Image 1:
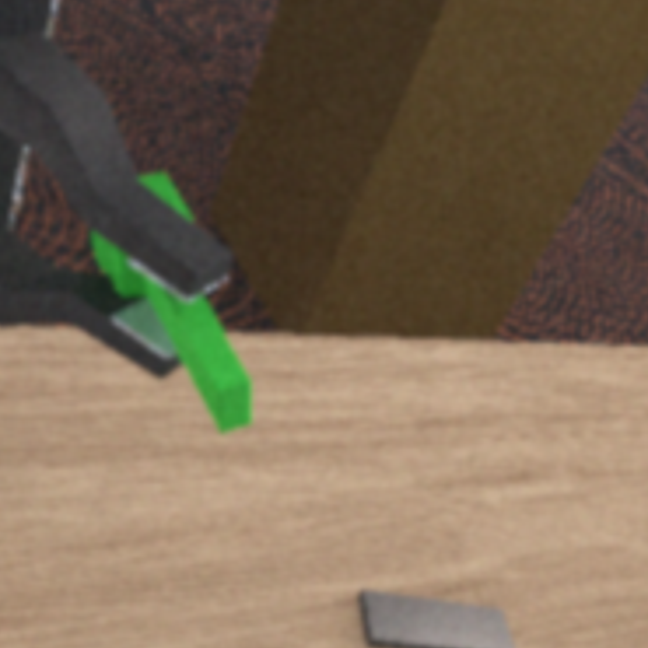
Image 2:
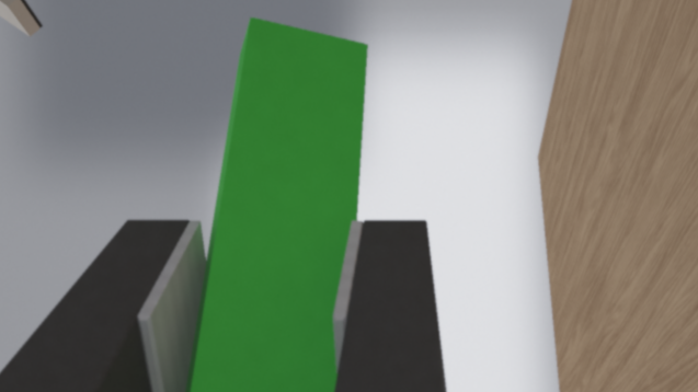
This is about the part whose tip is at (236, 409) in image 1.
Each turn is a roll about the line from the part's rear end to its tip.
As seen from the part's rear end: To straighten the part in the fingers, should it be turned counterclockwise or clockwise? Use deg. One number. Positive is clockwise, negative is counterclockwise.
-21
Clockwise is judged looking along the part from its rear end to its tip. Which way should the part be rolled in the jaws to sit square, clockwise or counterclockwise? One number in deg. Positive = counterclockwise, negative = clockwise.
+21
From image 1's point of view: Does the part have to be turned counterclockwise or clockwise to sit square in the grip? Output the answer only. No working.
Clockwise
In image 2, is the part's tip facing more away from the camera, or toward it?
Away
